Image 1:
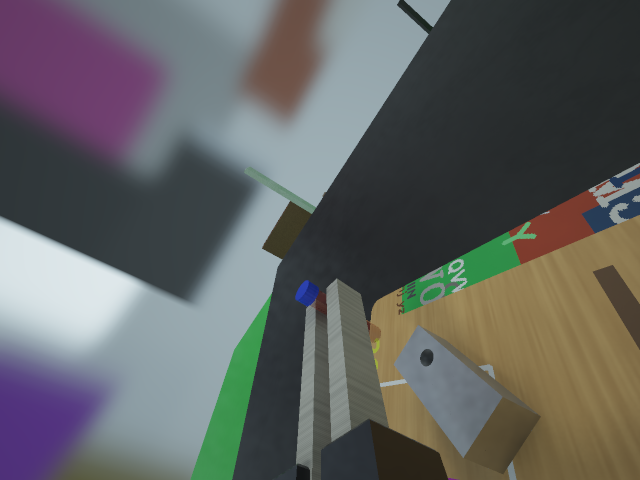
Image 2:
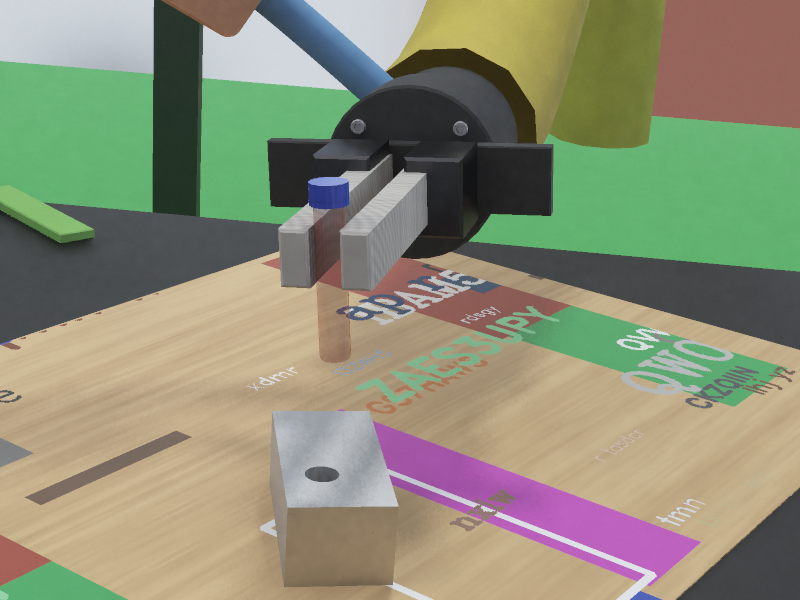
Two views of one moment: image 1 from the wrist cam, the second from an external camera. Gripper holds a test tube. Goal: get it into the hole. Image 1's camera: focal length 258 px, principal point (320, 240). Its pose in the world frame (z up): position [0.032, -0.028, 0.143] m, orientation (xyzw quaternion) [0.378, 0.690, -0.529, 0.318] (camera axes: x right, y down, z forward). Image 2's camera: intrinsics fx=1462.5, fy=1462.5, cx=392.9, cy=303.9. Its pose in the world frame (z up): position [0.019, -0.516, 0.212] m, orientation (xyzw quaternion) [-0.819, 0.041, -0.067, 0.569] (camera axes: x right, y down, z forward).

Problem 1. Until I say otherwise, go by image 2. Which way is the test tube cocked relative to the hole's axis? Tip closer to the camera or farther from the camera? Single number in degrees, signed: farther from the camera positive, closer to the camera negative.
-2
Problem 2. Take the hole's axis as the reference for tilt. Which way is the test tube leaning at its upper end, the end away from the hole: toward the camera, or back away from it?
Back away from it
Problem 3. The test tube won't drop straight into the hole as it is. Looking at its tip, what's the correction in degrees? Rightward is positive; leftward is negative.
-5°
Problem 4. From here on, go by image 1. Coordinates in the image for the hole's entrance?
(426, 357)
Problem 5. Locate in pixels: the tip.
(375, 335)
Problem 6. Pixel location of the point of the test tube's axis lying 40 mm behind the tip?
(317, 299)
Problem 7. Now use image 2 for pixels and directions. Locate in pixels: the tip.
(335, 357)
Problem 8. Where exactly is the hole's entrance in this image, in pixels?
(322, 474)
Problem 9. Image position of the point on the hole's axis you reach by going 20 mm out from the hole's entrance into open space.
(325, 409)
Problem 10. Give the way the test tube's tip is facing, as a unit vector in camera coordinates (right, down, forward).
[0.03, 0.95, 0.31]
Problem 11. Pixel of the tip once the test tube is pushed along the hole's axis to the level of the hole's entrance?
(329, 474)
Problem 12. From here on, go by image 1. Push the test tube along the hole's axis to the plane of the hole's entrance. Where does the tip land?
(424, 360)
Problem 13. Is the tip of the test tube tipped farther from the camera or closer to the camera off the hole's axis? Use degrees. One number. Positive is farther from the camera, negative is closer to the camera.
4
